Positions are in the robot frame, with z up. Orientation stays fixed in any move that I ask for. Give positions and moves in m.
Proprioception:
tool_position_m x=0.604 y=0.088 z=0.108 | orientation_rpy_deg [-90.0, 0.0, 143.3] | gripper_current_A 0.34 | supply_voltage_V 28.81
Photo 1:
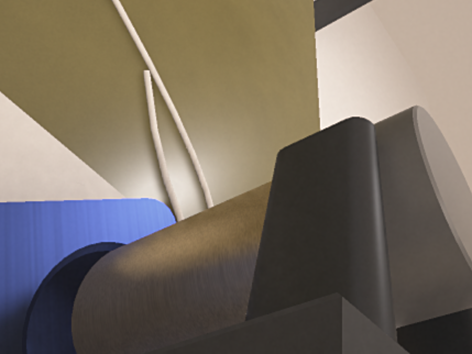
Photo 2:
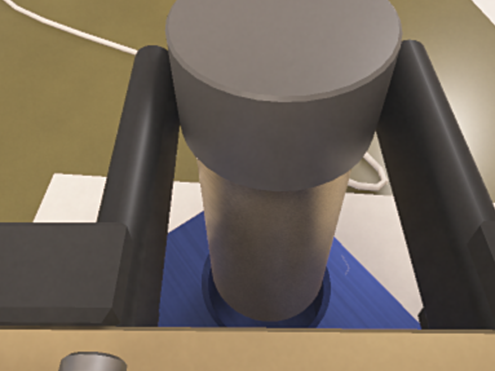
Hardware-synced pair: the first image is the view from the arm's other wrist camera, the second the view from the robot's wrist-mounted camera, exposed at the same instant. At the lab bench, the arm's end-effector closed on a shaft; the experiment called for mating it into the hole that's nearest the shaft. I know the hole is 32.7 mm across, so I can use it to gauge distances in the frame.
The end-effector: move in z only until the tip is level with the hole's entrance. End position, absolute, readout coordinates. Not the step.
x=0.604 y=0.088 z=0.100

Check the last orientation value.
[-90.0, 0.0, 143.3]

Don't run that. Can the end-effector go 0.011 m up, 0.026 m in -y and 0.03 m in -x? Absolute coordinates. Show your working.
Now at x=0.604 y=0.088 z=0.108
Move by x=-0.030 y=-0.026 z=0.011
x: 0.604 - 0.030 = 0.574
y: 0.088 - 0.026 = 0.062
z: 0.108 + 0.011 = 0.119
Final answer: x=0.574 y=0.062 z=0.119
